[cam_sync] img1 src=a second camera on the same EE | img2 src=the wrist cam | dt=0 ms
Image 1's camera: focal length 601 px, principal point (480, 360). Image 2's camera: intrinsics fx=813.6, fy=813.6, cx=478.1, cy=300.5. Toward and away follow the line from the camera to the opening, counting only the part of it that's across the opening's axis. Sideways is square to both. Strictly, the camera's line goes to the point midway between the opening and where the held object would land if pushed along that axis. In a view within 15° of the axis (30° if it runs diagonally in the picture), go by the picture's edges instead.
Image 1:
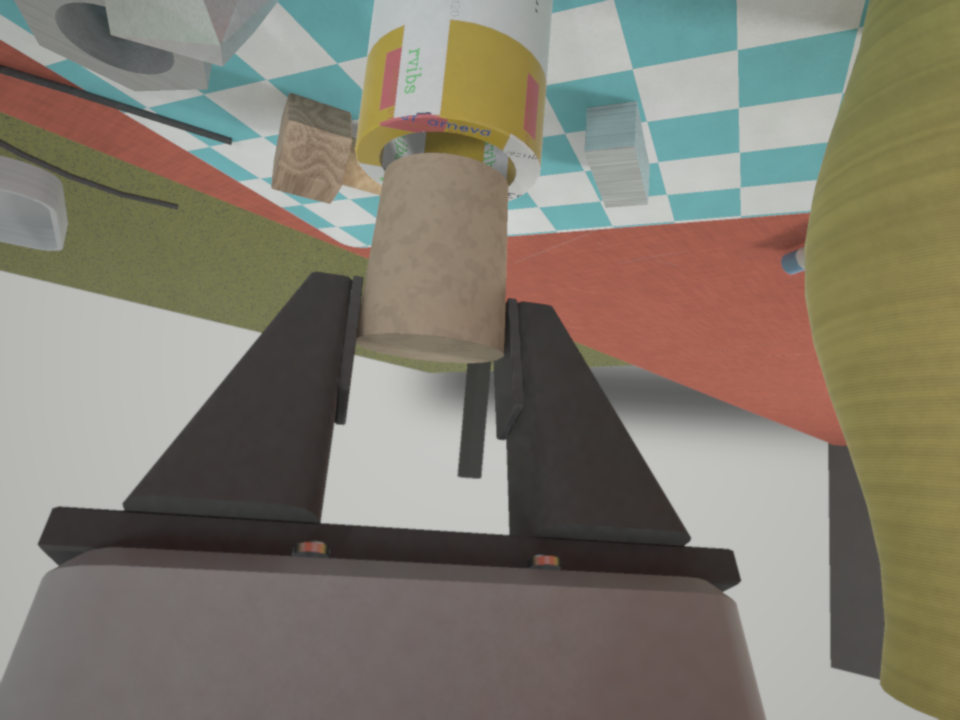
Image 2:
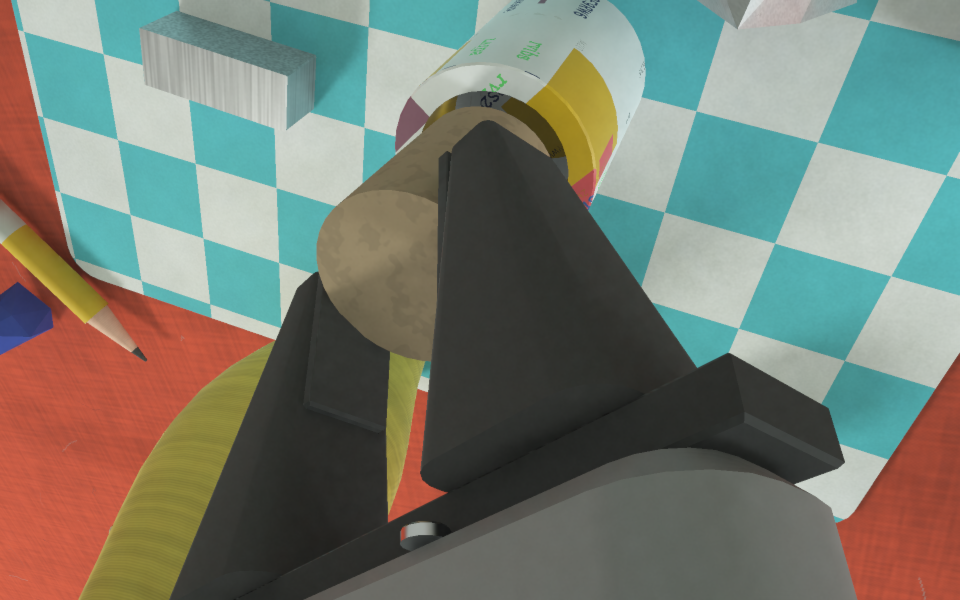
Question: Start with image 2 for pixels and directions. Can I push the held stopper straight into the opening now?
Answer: Yes. It's lined up and straight, so guide it straight in.
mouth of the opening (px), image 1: (448, 168)
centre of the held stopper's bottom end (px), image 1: (446, 184)
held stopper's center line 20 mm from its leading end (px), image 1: (437, 275)
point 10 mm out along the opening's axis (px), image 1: (443, 213)
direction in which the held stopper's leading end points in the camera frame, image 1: [0.08, -0.98, 0.16]
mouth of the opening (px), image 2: (491, 167)
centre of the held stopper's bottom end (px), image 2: (485, 175)
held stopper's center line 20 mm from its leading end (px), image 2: (445, 229)
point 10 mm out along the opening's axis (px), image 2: (473, 191)
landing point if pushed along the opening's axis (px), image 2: (491, 167)
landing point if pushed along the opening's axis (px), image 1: (448, 168)
